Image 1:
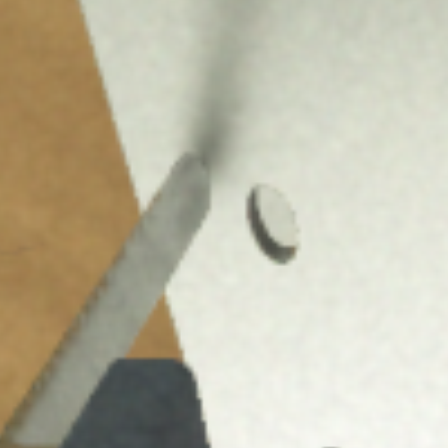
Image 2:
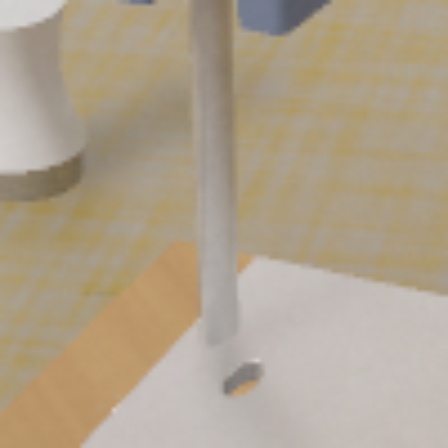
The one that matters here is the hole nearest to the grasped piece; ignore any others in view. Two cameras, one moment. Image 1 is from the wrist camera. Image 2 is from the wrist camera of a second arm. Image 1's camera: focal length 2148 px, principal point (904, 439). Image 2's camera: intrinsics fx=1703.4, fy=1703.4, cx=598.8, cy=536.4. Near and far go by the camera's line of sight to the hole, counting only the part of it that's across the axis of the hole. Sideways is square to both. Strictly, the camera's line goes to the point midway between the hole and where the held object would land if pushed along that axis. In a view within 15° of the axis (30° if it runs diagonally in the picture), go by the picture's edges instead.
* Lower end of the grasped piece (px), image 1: (191, 189)
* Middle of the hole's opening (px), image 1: (272, 224)
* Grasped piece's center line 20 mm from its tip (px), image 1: (129, 290)
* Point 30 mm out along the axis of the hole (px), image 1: (169, 400)
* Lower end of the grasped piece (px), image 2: (219, 335)
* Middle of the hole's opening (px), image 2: (243, 378)
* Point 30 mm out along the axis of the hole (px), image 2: (218, 164)
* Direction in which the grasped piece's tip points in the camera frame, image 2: [-0.11, 0.77, 0.63]
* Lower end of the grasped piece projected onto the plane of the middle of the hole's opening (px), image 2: (221, 349)
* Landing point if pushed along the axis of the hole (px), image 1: (198, 178)
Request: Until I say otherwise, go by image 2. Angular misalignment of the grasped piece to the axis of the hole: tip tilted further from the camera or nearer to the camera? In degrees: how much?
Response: 0°
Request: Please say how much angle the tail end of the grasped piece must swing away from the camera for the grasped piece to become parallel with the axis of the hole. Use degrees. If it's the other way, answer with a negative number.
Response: 0
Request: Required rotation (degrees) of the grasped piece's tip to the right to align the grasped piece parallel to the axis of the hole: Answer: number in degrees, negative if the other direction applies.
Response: +4
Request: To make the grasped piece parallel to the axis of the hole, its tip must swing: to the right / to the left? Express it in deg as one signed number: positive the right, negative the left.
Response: +4
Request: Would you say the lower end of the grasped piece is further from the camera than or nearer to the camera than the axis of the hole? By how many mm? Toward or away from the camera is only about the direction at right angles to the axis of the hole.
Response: 7.0 mm further
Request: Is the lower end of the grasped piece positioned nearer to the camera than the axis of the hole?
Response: No
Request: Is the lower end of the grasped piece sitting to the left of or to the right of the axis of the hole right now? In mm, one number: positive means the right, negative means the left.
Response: -2.3
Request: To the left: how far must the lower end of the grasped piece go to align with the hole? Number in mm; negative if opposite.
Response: -2.3
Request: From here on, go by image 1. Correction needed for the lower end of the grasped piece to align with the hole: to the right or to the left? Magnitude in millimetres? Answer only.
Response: 7.4 mm right
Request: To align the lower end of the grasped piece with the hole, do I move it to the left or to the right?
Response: Right
